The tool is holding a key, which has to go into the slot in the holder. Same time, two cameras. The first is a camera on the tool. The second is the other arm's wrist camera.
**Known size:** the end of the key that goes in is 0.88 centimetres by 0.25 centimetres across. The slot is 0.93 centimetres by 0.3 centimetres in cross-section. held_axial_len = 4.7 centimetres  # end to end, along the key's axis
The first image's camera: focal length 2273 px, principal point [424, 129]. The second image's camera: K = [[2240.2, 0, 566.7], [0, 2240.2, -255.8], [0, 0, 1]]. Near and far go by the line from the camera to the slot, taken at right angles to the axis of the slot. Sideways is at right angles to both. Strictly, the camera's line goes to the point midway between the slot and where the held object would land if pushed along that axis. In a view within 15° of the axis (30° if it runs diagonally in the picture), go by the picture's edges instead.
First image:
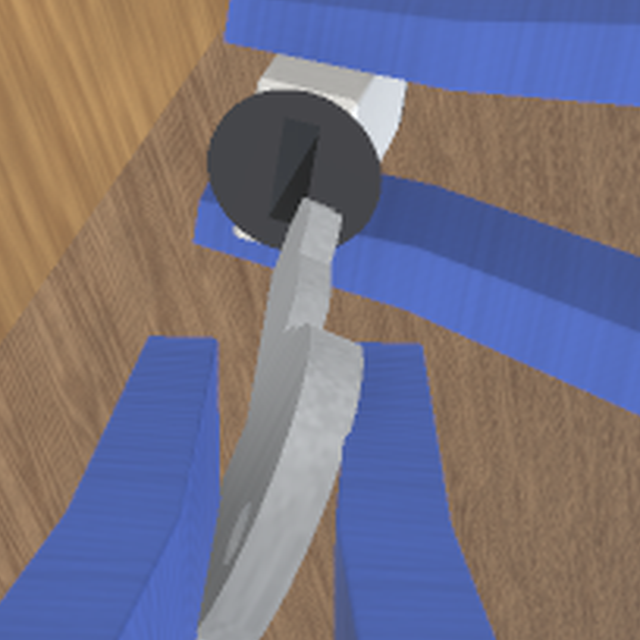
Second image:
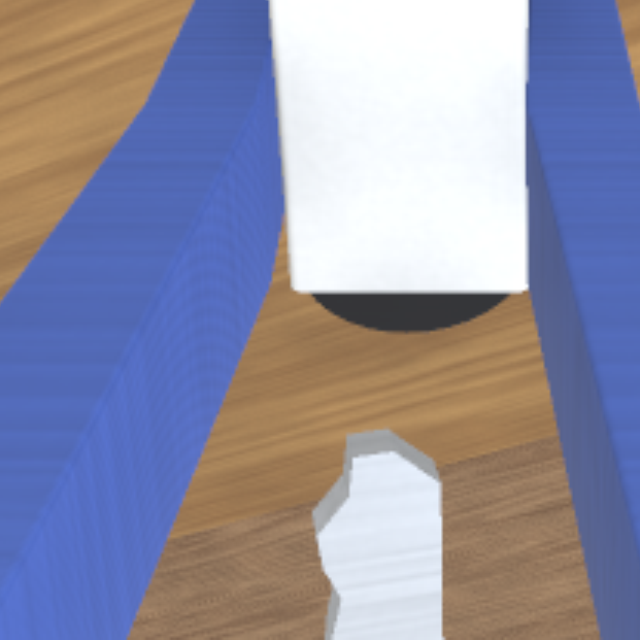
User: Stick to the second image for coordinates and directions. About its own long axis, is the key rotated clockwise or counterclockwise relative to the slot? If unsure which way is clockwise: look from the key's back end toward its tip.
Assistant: clockwise
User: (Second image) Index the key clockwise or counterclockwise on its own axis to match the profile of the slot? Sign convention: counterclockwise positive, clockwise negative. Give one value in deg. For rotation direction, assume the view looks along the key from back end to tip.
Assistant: +14
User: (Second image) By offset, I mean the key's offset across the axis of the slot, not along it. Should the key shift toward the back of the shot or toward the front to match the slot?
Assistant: Toward the back
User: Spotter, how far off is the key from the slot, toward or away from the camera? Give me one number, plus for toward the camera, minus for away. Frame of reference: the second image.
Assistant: +4 mm
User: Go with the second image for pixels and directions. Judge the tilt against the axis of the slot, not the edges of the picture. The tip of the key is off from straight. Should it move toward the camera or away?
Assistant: toward
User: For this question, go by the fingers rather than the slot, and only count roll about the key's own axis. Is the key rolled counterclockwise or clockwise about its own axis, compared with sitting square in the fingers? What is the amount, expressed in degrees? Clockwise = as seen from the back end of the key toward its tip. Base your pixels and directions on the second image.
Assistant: 23° clockwise
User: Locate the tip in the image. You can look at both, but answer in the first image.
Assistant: [311, 217]
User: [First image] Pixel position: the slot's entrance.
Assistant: [293, 172]
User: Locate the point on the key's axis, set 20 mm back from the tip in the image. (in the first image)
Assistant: [292, 348]
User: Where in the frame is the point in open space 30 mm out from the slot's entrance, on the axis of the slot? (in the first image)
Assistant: [190, 344]
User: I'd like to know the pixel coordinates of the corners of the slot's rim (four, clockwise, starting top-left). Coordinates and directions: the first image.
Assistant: [284, 117], [320, 125], [302, 226], [268, 217]
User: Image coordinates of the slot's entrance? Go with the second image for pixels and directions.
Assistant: [414, 249]
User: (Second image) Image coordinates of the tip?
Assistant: [370, 443]
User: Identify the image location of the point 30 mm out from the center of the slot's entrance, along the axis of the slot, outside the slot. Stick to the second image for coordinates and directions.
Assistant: [428, 577]
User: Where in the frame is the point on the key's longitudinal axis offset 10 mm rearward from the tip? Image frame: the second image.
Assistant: [373, 570]
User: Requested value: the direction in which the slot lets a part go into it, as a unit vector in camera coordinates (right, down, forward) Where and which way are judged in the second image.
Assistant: [0.00, -0.87, -0.49]
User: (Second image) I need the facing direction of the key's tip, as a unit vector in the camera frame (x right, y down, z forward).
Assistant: [0.01, -0.94, -0.33]
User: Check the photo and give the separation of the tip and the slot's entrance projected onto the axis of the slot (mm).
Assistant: 13
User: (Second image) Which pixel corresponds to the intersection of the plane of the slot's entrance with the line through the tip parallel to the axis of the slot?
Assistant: [361, 295]
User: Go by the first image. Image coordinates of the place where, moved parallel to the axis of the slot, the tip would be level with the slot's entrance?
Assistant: [348, 151]
